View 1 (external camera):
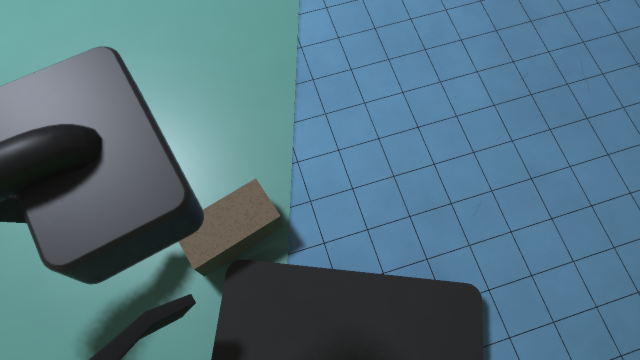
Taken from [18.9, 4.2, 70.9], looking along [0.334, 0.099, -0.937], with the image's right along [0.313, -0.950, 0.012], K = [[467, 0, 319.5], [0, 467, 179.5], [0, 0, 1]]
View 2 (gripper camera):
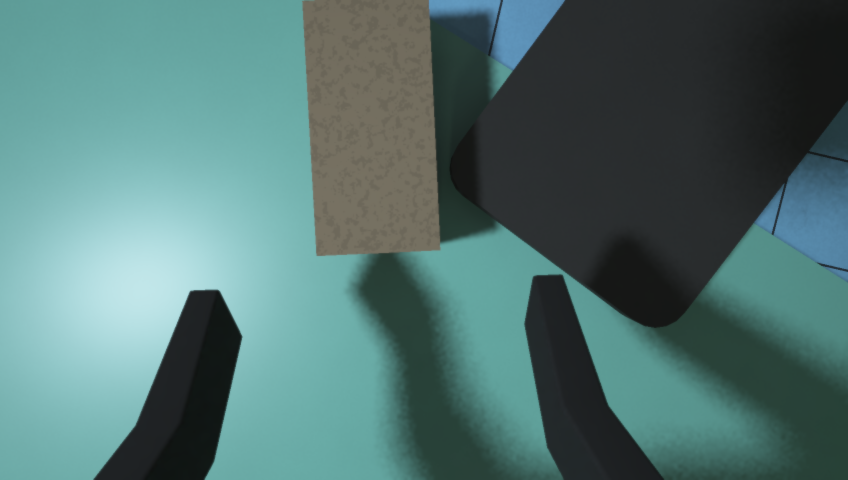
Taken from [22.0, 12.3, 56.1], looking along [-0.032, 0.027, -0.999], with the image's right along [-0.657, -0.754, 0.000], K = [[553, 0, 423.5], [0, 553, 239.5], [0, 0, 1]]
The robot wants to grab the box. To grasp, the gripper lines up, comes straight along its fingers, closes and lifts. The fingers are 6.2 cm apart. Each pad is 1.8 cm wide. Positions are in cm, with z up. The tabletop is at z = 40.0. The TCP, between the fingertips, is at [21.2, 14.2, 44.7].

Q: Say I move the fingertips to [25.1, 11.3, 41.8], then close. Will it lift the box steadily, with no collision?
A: Yes.
